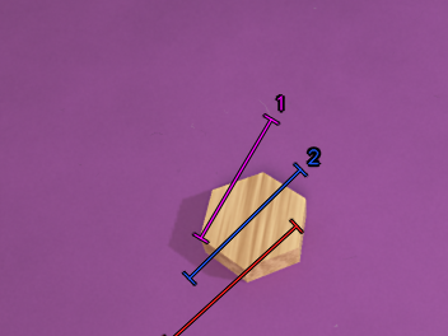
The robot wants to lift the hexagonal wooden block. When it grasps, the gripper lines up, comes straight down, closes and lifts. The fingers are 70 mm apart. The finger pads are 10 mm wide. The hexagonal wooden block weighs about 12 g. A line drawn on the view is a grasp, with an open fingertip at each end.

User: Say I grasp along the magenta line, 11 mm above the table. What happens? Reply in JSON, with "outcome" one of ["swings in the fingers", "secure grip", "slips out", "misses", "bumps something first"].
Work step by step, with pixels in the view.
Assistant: Open fingertips: (200, 238) and (271, 119)
Way in: a finger hits the hexagonal wooden block at (211, 242).
Answer: {"outcome": "bumps something first"}
